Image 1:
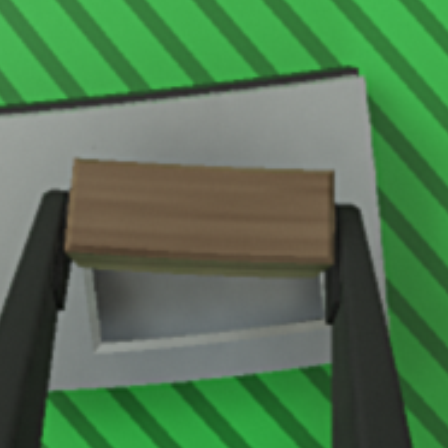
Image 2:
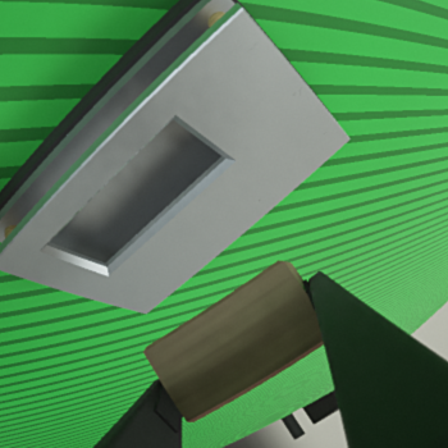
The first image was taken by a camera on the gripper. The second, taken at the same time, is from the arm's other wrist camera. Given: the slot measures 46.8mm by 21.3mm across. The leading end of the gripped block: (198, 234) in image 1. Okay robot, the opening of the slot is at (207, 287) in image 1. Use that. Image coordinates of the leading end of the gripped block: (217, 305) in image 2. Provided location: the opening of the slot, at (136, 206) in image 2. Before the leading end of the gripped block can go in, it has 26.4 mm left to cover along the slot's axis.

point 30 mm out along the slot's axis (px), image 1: (209, 331)
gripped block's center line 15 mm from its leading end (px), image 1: (200, 218)
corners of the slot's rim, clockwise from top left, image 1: (88, 249), (316, 224), (325, 321), (100, 345)
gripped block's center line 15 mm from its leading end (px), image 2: (251, 356)
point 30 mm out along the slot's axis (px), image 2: (177, 305)
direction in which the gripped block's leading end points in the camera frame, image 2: [-0.54, -0.76, 0.37]
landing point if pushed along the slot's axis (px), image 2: (179, 227)
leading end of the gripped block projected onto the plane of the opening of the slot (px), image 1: (198, 208)
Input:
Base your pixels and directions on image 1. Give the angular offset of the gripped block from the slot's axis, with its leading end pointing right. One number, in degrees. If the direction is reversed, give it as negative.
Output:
-1
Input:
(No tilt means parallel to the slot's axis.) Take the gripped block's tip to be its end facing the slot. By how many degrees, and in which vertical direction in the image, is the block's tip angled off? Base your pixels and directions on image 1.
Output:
21° down
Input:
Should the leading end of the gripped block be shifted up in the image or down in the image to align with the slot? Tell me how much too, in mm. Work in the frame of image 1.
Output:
17 mm down
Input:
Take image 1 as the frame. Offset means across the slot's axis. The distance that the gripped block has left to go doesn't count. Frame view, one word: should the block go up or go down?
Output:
down
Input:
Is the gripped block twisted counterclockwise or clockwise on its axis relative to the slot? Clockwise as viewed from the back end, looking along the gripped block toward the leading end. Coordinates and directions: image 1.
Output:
clockwise
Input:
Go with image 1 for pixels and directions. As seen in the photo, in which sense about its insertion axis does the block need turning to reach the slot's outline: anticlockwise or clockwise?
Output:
anticlockwise
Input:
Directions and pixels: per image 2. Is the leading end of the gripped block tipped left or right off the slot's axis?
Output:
left
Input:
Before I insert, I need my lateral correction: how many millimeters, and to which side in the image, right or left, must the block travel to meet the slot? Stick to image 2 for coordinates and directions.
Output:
8 mm, left
